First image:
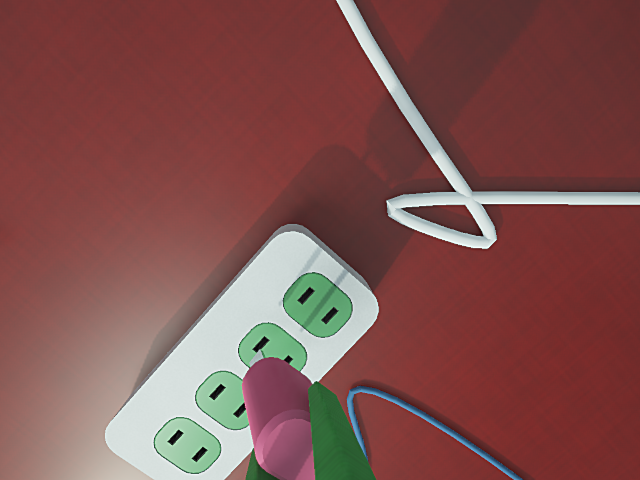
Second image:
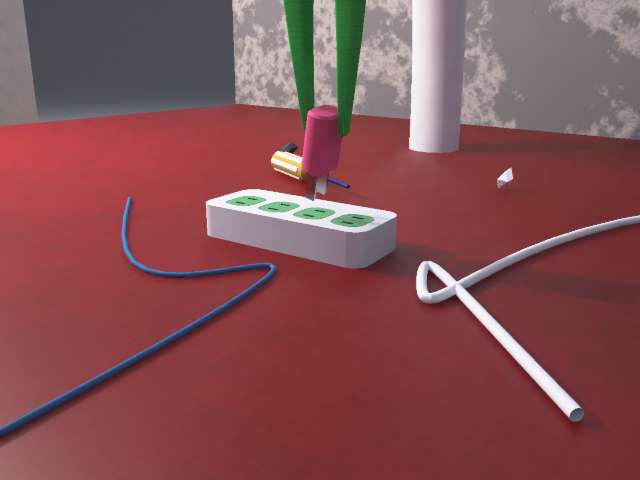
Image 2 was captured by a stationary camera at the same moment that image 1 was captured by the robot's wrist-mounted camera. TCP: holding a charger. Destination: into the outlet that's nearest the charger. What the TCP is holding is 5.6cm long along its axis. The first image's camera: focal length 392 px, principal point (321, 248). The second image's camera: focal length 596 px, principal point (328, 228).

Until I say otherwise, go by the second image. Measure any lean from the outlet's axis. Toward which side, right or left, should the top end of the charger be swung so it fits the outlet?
left

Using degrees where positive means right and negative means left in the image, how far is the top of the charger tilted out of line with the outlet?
7°

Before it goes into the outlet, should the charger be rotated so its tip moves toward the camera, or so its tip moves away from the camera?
It should be rotated so its tip moves toward the camera.

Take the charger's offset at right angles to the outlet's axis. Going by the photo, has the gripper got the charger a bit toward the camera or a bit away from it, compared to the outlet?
A bit away from the camera, 0.8 mm.

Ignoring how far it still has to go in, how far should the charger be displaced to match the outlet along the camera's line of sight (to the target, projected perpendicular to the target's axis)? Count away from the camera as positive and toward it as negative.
-0.8 mm

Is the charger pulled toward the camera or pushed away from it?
pushed
